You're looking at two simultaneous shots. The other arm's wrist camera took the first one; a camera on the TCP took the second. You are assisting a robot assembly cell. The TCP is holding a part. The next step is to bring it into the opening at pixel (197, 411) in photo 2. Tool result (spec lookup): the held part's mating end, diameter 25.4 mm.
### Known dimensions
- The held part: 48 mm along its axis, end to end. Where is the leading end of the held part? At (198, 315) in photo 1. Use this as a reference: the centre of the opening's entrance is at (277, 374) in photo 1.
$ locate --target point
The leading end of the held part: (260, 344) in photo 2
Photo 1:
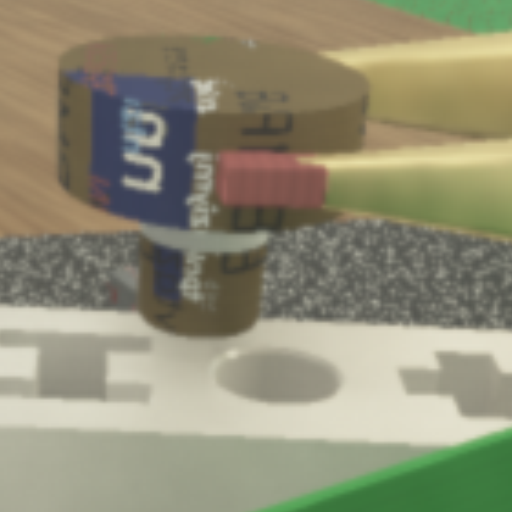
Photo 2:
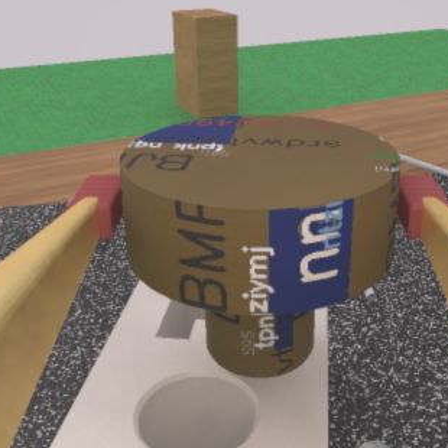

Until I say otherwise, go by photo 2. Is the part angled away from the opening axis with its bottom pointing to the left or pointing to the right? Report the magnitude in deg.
0 degrees
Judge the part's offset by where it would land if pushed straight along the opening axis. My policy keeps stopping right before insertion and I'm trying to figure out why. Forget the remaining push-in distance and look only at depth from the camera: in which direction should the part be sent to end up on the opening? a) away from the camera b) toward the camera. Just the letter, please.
b
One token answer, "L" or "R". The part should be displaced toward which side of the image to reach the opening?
L
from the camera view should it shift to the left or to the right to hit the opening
to the left
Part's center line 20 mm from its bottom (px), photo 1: (204, 219)
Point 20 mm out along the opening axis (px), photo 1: (287, 279)
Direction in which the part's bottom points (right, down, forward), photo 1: [-0.07, 0.82, 0.57]
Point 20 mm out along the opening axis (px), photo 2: (193, 333)
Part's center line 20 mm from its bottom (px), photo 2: (260, 269)
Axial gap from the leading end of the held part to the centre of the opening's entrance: 6.8 mm
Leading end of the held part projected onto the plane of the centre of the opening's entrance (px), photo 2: (260, 367)
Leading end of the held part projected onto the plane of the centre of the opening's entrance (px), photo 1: (196, 345)
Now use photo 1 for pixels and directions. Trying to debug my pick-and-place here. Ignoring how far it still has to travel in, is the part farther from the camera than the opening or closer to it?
Farther
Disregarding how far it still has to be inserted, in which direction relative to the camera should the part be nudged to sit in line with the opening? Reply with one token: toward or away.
toward
